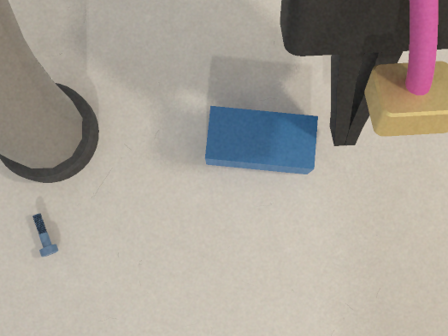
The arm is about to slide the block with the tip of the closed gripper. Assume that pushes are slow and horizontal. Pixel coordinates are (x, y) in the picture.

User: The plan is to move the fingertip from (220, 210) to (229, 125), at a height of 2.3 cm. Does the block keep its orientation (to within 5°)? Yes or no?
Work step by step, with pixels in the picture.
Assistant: In the picture, it goes mostly up.
The center of mass is at (260, 141).
The push's line passes left of the center of mass.
Pushing up, left of the center of mass, turns it clockwise.
Answer: No
